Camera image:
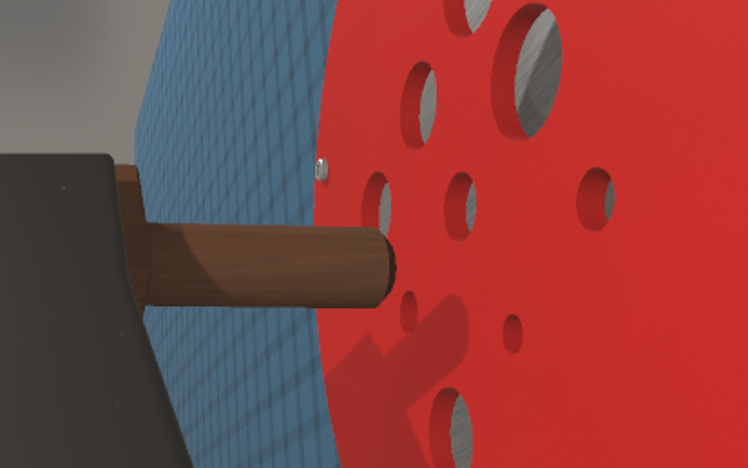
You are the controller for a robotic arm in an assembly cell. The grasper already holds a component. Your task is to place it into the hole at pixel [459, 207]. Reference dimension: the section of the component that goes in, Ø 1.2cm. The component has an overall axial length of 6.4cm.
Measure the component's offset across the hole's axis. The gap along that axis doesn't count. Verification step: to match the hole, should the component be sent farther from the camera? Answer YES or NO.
YES

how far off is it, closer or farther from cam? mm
closer, 21 mm

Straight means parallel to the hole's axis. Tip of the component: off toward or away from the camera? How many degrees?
Away, 2.2°

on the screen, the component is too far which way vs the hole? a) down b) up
a

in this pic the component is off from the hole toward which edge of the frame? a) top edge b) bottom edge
b

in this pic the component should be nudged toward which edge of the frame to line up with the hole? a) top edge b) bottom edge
a
